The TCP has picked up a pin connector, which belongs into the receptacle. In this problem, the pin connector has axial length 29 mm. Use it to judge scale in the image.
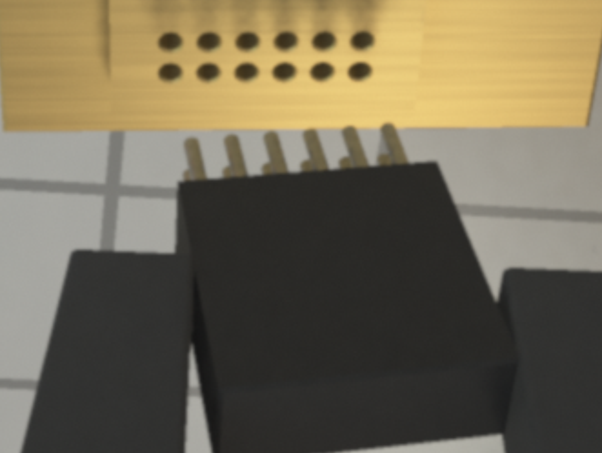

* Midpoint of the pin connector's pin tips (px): (289, 151)
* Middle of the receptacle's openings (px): (266, 57)
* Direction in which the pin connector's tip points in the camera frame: [-0.18, -0.49, 0.85]
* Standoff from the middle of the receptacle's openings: 0.88 cm
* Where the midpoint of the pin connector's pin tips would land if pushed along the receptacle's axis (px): (282, 88)
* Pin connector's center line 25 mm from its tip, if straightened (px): (312, 377)
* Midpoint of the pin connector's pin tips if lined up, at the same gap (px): (272, 120)

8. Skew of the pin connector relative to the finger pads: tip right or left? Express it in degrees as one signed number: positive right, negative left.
-10

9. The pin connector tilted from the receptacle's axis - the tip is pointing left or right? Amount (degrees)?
Left, 7 degrees

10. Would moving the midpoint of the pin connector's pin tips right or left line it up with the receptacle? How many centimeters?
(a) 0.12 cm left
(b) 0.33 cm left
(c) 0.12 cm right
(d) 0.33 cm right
a

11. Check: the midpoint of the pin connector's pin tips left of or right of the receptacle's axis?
Right

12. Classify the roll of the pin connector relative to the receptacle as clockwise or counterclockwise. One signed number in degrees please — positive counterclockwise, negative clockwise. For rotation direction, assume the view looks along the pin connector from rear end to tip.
-1

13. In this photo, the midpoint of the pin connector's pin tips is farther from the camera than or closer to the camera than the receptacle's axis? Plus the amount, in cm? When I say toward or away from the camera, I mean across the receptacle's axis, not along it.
Farther, 0.38 cm

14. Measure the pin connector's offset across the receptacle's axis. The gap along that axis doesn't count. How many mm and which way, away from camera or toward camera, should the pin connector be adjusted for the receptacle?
3.8 mm toward the camera.
